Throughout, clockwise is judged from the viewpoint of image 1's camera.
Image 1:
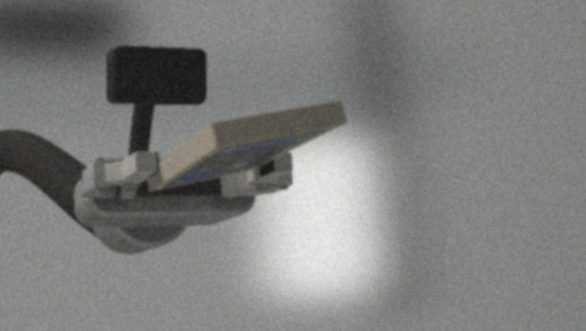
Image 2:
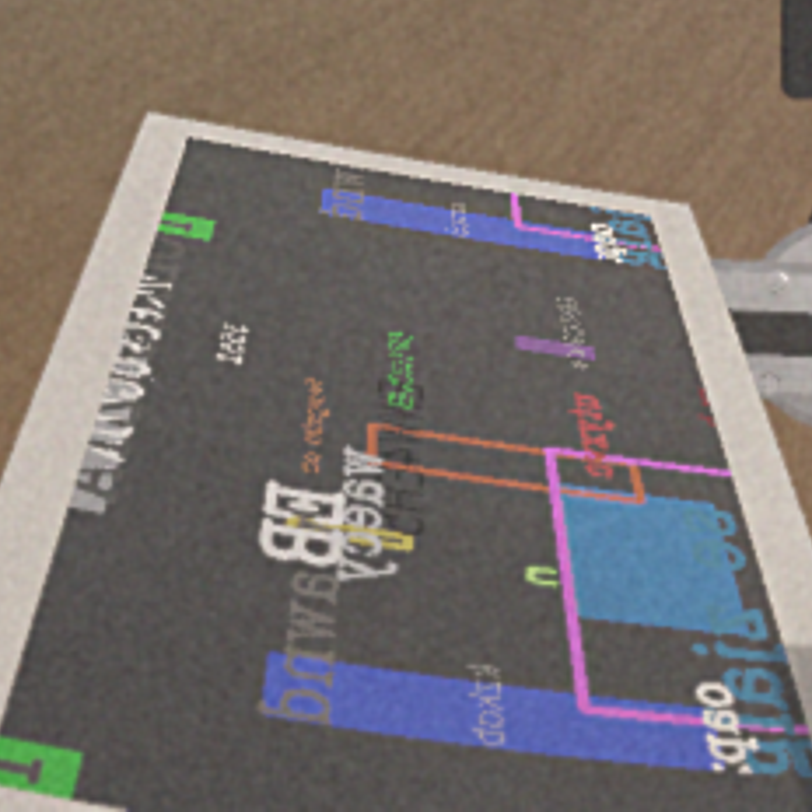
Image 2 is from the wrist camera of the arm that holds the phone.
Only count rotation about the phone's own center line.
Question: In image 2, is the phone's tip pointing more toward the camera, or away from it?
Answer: Away

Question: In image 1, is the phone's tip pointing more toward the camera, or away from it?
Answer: Toward

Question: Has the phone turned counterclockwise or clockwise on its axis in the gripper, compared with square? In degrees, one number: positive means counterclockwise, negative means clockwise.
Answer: 10.8
